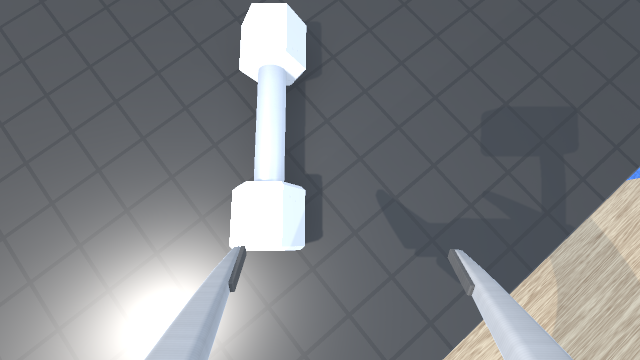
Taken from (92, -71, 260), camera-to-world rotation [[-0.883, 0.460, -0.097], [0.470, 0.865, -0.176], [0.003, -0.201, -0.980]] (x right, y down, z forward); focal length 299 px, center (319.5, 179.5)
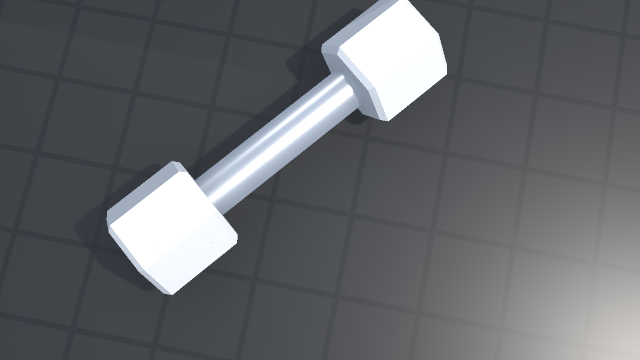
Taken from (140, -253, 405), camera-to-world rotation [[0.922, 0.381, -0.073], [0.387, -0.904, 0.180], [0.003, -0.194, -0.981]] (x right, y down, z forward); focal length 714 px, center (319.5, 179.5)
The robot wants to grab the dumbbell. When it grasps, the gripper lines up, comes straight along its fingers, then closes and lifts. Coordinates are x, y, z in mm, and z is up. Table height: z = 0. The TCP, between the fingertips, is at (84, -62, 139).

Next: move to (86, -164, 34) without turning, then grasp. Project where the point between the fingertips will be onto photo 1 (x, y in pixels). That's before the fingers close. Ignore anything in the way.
(270, 132)

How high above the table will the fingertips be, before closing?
34 mm

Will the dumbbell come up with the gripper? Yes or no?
No
